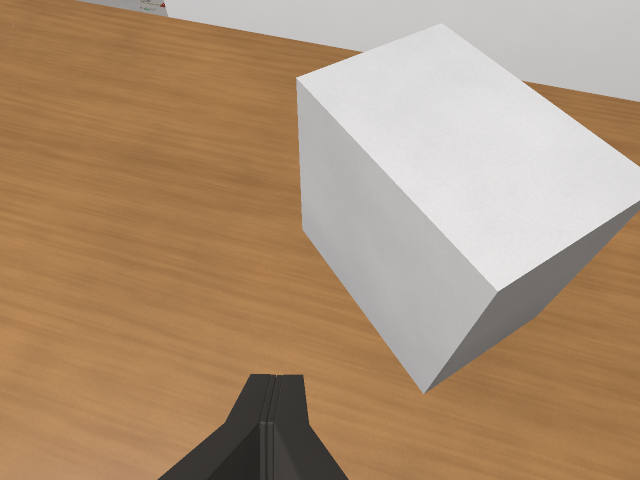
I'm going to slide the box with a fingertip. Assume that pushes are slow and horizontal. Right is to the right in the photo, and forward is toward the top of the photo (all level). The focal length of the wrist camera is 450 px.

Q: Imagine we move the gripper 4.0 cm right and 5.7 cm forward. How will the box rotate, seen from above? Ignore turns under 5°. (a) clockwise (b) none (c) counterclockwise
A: b

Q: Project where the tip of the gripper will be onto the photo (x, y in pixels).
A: (410, 225)

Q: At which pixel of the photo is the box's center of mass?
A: (432, 213)

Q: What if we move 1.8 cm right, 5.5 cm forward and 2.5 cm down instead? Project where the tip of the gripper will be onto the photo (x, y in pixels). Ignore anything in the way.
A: (338, 269)

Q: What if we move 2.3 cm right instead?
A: (371, 411)

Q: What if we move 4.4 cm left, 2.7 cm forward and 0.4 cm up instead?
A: (118, 304)

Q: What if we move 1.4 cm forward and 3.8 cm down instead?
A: (287, 397)

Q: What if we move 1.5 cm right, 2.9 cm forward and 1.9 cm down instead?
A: (333, 330)

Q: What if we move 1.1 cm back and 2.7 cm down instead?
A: (281, 473)

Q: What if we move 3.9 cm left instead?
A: (117, 411)
